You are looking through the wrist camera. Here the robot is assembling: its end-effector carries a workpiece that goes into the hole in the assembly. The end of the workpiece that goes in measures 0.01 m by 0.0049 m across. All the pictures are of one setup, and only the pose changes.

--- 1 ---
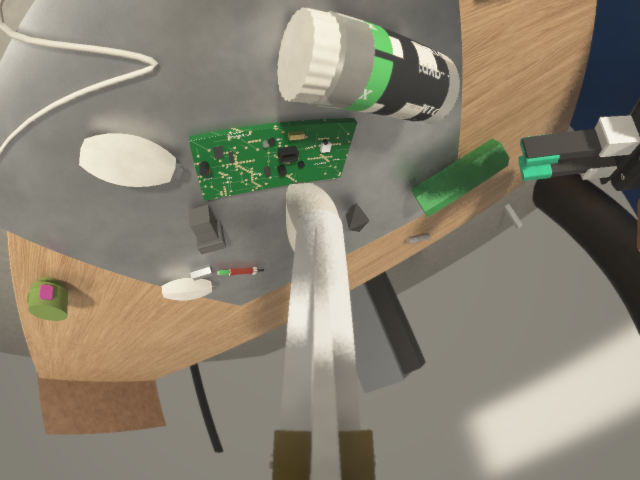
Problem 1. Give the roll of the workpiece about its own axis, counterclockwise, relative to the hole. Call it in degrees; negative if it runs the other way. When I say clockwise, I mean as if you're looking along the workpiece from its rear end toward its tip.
0

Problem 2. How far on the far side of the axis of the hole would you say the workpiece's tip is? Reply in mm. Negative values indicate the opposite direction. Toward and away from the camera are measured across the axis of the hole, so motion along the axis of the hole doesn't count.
6

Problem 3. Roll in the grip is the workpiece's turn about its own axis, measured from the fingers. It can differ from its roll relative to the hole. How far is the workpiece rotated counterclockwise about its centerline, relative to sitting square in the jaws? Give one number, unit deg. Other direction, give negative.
0
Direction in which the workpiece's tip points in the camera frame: [-0.25, -0.68, 0.69]

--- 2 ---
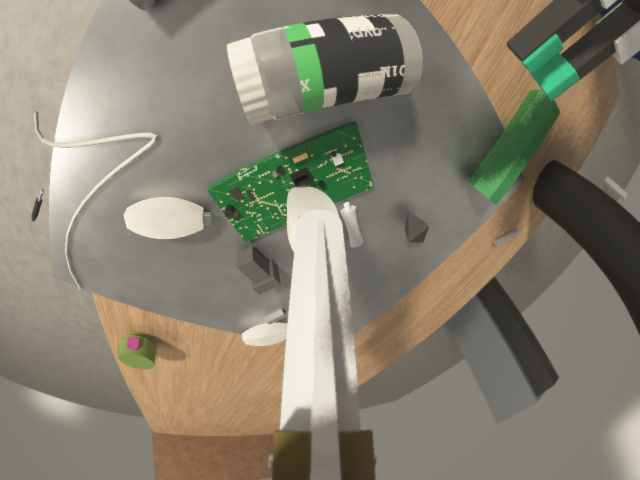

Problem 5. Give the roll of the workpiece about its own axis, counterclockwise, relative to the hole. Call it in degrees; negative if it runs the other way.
-24

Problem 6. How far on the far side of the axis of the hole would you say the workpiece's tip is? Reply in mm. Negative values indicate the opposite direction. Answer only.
0

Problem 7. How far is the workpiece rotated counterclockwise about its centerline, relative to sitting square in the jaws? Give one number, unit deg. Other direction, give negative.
-2
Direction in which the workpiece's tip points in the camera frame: [-0.22, -0.63, 0.75]

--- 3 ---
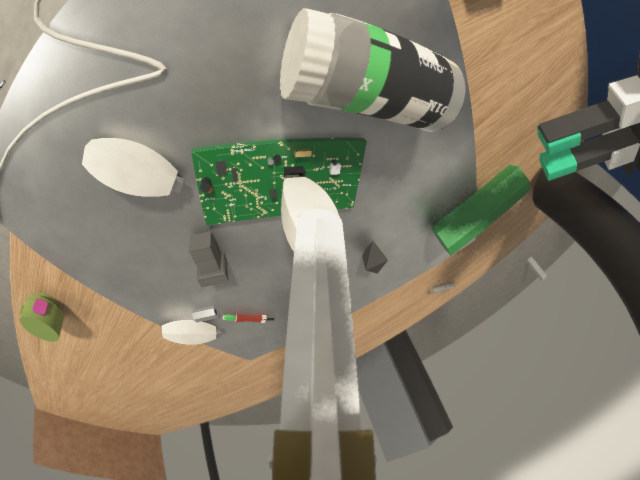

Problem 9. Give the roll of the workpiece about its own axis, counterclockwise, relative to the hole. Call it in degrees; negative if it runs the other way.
-3

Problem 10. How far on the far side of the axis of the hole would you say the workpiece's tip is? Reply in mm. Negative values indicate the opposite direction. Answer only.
-2

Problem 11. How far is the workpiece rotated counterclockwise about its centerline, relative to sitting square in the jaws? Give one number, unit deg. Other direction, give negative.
-4
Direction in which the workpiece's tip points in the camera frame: [-0.33, -0.76, 0.56]

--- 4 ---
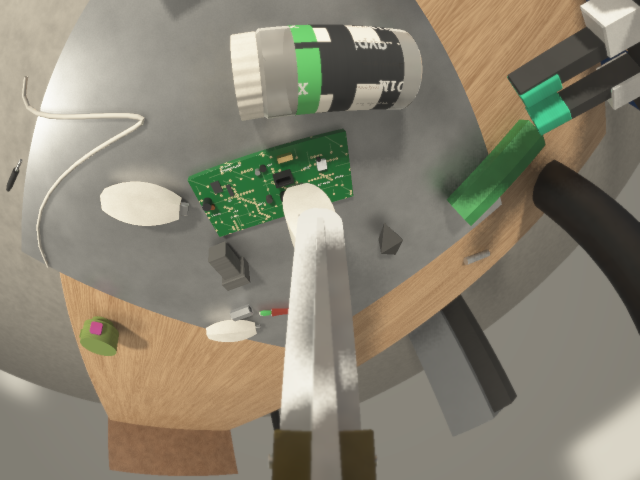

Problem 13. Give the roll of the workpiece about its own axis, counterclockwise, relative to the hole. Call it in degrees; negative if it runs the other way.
-3

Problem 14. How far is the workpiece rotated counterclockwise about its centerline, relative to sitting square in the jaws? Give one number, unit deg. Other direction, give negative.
11
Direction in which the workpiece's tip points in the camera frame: [-0.27, -0.66, 0.71]

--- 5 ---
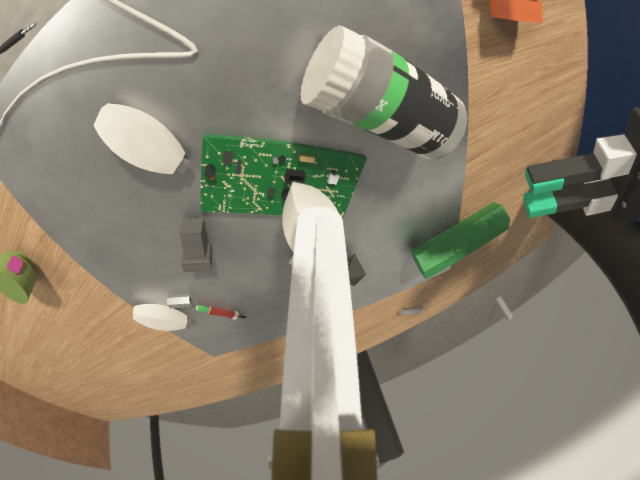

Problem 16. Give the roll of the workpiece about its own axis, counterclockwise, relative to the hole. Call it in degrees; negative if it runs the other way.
-7

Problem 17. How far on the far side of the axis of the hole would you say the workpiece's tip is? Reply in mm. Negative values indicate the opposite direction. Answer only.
0

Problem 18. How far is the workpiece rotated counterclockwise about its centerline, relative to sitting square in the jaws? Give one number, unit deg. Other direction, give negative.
-19
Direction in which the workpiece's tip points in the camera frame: [-0.25, -0.68, 0.69]

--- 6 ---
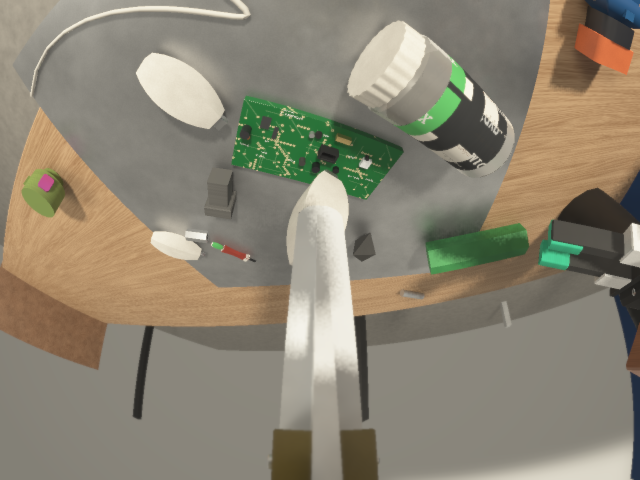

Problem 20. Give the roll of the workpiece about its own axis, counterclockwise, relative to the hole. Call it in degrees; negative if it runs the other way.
-9

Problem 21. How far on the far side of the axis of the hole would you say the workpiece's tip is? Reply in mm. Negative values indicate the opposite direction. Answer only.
1

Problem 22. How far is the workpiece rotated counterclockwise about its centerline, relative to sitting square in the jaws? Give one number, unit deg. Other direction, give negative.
-29
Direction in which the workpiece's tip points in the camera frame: [0.20, -0.78, 0.59]

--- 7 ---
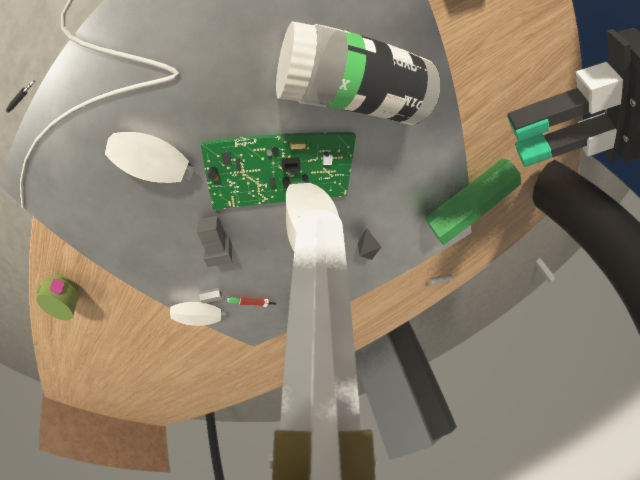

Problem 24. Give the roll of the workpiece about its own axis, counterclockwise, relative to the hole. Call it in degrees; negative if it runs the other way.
0

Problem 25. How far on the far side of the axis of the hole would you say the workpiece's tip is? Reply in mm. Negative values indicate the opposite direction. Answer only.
0

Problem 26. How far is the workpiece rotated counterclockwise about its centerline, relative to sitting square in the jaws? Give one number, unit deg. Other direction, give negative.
0
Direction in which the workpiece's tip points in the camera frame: [-0.25, -0.68, 0.69]

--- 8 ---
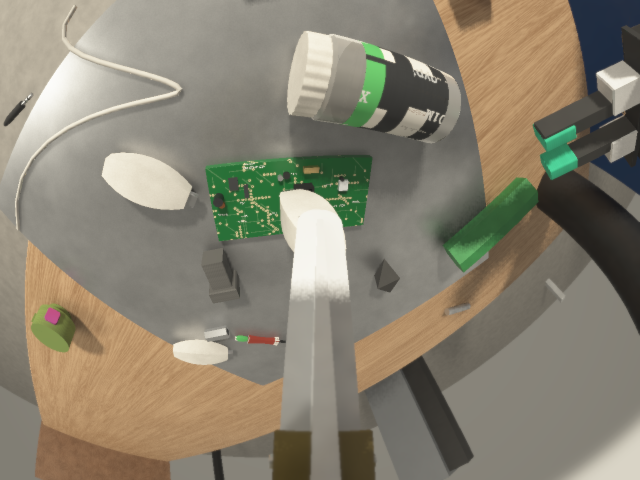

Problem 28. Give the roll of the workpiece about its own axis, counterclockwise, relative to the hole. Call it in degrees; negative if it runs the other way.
0

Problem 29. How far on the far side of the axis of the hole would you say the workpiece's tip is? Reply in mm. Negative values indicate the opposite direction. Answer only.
-5

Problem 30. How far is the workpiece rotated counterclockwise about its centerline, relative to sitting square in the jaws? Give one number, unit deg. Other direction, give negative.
-1
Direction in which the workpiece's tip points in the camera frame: [-0.39, -0.58, 0.72]
